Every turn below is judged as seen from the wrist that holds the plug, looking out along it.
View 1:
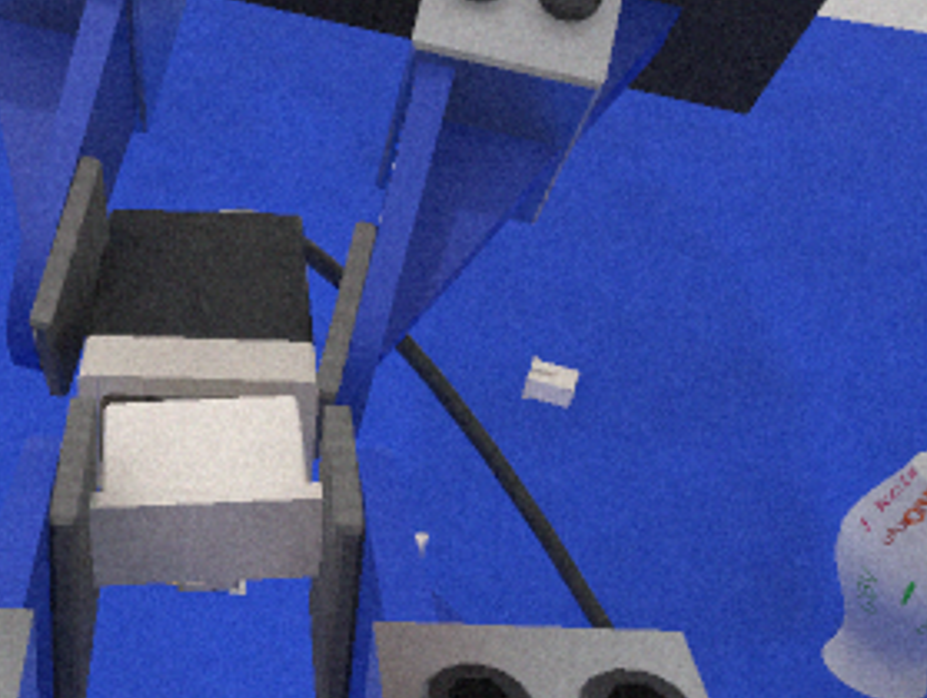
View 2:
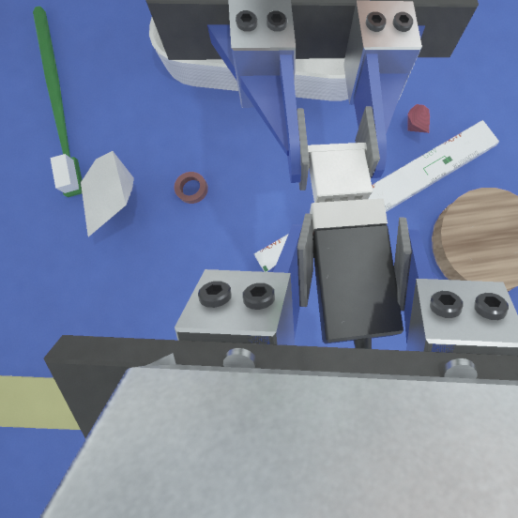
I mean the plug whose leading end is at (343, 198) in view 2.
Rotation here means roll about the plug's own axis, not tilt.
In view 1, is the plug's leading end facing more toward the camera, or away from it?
Away

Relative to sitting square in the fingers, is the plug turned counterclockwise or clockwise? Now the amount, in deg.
Counterclockwise, 4°
